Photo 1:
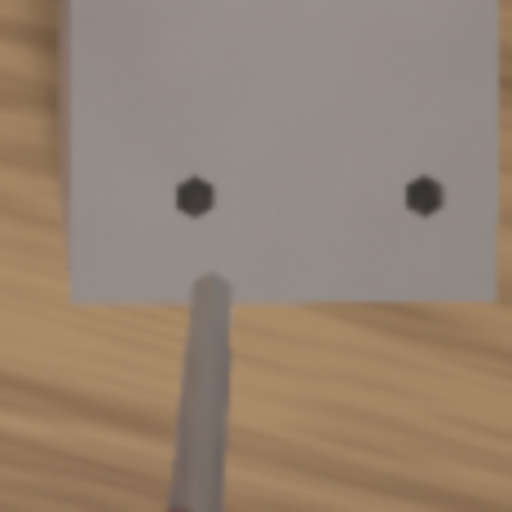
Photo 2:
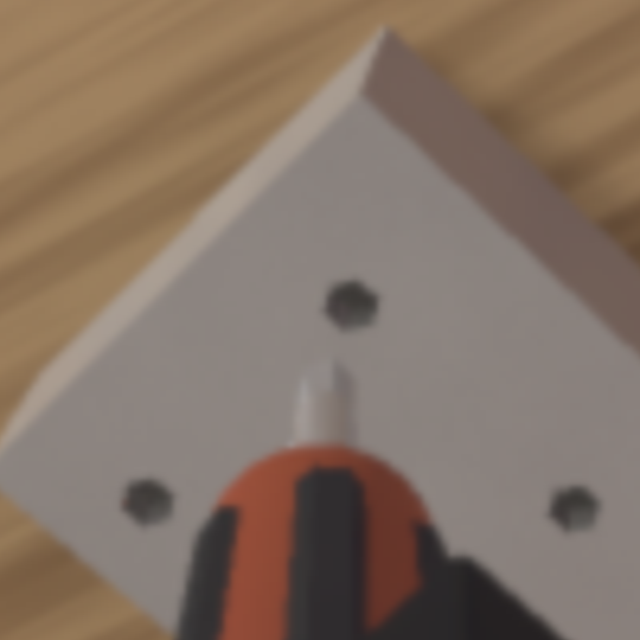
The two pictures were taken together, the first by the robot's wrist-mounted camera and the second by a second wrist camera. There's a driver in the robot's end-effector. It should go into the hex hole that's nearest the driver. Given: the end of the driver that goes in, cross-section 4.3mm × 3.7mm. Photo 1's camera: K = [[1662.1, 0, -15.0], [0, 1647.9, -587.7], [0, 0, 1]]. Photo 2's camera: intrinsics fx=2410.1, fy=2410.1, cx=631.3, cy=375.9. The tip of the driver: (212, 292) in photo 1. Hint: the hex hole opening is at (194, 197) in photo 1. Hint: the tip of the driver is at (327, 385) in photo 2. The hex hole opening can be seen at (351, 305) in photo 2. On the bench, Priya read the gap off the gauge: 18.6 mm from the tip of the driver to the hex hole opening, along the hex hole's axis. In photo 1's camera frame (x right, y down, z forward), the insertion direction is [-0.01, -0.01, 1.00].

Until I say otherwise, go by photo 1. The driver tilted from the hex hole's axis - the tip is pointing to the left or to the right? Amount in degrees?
11° right
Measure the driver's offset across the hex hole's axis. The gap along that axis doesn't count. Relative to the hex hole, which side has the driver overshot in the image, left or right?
Left
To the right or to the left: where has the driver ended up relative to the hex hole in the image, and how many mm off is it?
To the left, 0.8 mm
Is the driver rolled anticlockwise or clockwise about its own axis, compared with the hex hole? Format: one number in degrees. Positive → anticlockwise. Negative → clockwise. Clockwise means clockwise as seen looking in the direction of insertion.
0
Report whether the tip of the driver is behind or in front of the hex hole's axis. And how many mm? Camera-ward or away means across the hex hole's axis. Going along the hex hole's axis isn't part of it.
0.1 mm behind
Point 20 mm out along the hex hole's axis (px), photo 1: (222, 297)
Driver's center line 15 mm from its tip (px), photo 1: (205, 385)
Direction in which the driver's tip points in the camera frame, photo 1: [0.18, -0.03, 0.98]
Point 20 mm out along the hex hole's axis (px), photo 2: (320, 401)
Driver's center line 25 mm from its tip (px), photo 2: (323, 479)
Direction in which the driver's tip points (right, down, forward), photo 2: [-0.11, -0.24, 0.97]
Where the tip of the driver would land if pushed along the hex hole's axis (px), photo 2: (355, 297)
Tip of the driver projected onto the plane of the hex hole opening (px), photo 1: (188, 199)
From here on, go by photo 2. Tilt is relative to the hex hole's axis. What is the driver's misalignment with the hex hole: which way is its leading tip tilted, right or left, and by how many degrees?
Left, 4 degrees
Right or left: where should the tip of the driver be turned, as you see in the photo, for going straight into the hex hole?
right
